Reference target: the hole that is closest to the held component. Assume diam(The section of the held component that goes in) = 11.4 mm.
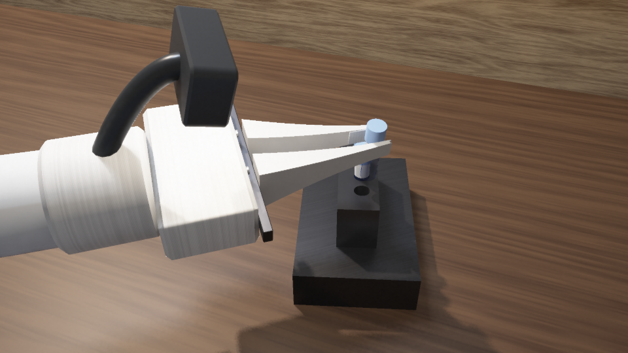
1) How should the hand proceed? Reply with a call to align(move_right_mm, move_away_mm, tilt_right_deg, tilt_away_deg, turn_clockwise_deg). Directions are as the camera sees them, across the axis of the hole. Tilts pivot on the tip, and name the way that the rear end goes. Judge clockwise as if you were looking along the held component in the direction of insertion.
align(-3.6, -1.5, -4, 9, 0)
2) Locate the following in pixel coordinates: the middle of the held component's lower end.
(367, 175)
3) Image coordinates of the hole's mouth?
(361, 190)
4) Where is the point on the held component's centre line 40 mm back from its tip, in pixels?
(375, 136)
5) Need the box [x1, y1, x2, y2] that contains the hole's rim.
[353, 185, 369, 195]
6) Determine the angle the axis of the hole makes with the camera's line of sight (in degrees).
50.9°
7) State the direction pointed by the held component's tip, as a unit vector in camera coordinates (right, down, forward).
[-0.05, 0.68, 0.74]
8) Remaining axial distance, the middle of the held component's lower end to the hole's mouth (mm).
13 mm
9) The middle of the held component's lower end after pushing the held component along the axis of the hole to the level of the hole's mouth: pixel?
(366, 189)
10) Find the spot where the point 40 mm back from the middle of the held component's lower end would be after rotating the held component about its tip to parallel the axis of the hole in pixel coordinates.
(370, 130)
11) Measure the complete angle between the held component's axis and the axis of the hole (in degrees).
10.3°
